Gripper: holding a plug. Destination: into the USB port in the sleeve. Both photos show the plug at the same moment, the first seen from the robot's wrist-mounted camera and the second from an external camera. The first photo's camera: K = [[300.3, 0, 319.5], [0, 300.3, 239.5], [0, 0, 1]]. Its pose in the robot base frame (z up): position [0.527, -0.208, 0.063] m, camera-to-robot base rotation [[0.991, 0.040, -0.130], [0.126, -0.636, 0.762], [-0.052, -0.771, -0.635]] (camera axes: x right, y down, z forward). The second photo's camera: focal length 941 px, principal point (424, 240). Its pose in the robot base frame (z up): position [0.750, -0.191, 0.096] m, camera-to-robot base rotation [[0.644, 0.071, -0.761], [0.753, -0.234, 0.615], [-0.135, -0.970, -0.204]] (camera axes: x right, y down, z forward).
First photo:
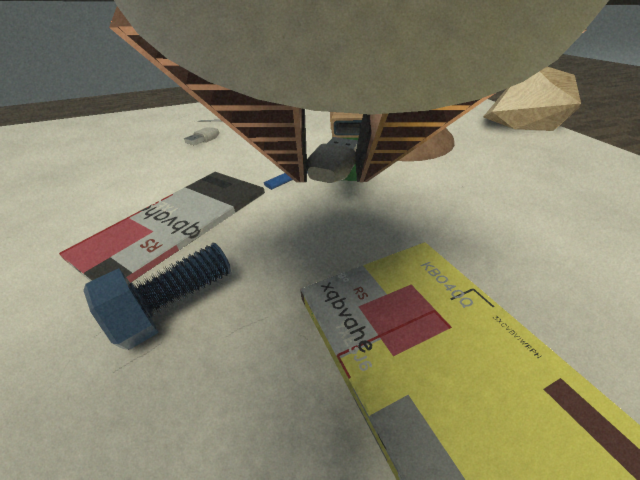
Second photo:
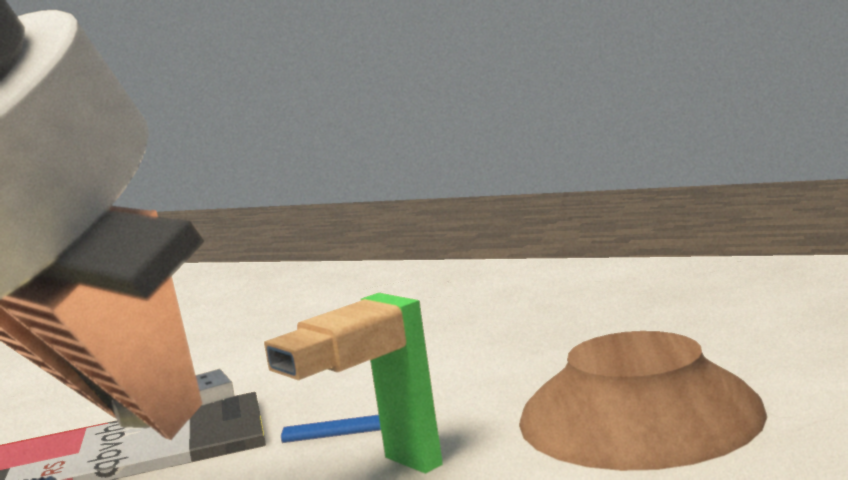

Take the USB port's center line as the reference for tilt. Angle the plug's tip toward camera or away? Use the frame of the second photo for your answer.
away
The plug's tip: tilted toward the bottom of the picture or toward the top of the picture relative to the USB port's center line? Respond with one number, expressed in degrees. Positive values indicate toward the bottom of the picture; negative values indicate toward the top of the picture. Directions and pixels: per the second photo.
5
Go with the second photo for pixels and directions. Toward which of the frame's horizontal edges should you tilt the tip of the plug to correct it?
Toward the top edge
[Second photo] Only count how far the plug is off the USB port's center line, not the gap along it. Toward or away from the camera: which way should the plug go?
Toward the camera
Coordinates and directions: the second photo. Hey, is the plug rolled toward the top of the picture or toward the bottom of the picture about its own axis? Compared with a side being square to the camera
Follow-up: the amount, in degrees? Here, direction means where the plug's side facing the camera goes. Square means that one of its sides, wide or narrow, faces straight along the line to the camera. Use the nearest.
22° down
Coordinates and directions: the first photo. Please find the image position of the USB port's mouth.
(349, 128)
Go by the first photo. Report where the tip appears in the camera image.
(345, 143)
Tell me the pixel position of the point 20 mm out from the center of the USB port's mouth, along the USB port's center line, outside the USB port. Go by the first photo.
(346, 144)
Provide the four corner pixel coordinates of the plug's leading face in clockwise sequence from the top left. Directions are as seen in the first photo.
(332, 136), (359, 140), (358, 150), (332, 146)
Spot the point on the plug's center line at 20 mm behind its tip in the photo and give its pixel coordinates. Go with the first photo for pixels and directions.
(330, 163)
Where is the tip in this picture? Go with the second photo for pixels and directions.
(227, 381)
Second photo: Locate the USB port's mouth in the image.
(281, 360)
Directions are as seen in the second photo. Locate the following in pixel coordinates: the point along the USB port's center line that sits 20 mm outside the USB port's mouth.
(219, 383)
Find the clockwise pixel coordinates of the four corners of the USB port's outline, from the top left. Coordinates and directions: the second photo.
(268, 348), (291, 355), (294, 373), (271, 365)
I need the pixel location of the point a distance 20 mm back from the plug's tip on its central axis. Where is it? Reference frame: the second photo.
(155, 402)
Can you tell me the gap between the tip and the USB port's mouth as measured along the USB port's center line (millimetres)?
17.3
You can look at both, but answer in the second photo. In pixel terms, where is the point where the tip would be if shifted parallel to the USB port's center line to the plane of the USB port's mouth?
(280, 362)
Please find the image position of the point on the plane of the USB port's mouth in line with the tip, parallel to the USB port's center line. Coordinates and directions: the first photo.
(347, 129)
